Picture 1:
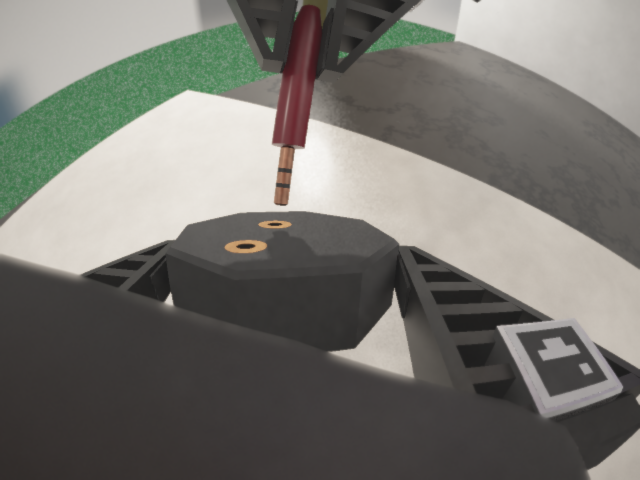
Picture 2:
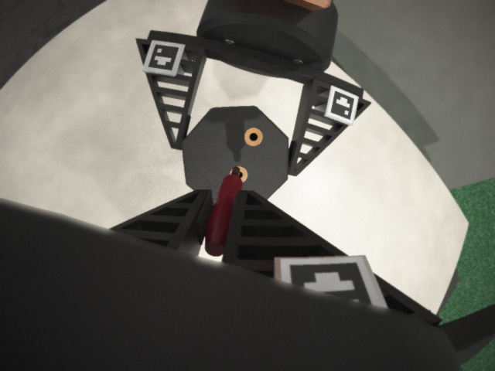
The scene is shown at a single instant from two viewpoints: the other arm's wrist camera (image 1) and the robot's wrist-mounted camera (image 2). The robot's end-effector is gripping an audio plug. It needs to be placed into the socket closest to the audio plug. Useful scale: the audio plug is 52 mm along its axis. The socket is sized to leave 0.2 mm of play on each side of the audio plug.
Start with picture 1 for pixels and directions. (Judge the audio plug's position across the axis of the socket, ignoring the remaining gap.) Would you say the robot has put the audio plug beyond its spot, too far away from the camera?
No
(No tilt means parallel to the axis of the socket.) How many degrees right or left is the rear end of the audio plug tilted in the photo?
6° right.
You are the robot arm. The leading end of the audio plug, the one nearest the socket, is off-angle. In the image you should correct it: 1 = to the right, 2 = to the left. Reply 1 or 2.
1
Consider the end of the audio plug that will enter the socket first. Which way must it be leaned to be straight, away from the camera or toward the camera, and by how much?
Away from the camera, 6°
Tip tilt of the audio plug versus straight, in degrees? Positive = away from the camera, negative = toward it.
-6°
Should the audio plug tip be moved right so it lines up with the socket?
No
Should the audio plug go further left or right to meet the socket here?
left
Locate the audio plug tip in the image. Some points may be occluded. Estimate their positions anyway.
[280, 205]
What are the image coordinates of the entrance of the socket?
[275, 224]
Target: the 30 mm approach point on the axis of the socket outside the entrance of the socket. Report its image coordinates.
[277, 103]
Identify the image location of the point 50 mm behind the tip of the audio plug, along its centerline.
[309, 15]
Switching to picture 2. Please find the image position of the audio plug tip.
[236, 169]
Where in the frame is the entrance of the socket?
[238, 174]
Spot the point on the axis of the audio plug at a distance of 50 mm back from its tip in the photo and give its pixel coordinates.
[215, 244]
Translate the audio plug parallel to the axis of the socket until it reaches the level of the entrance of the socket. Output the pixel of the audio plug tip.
[236, 166]
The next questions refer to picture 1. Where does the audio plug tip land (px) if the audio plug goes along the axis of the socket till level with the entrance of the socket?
[280, 228]
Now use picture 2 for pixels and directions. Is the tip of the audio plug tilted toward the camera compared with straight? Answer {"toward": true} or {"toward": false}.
{"toward": true}
